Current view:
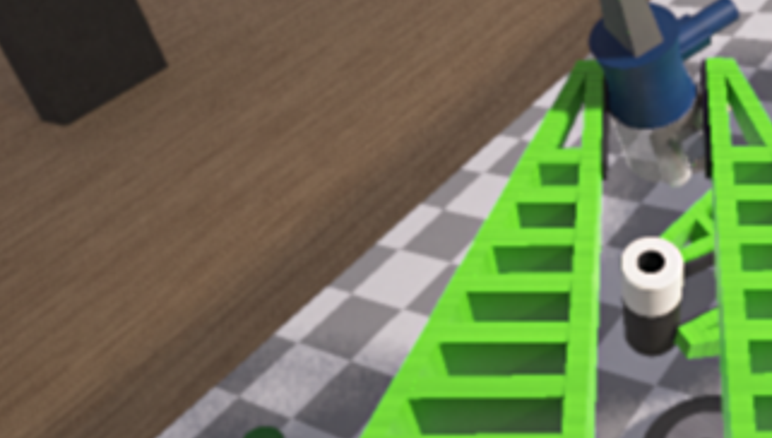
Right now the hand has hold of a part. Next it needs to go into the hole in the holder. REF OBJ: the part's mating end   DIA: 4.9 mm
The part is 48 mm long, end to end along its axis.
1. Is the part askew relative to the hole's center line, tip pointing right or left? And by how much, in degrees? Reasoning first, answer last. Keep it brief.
Tip at (677, 177)
30 mm back along its center line: (640, 55)
If it were straight, that would be at (678, 49)
The difference has a component of 38.6 px left
At about 6.73 px/mm, that's 38.6 / 6.73 = 5.7 mm
Its tail end leans asin(5.7 / 30) = 11° that way, so its tip points right
So: Right, 11 degrees

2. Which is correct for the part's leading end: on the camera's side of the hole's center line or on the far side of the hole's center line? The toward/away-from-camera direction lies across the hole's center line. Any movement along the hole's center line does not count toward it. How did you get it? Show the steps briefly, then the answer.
Tip at (677, 177), hole at (650, 261)
Gap along the axis ≈ 19.1 mm
Pushed straight in, it lands at (676, 244)
Its miss has a component of 17.7 px away from the camera
Scale that way ≈ 4.57 px/mm
Offset = 17.7 / 4.57 = 3.9 mm
So: Far side

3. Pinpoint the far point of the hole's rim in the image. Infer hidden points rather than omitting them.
(651, 249)
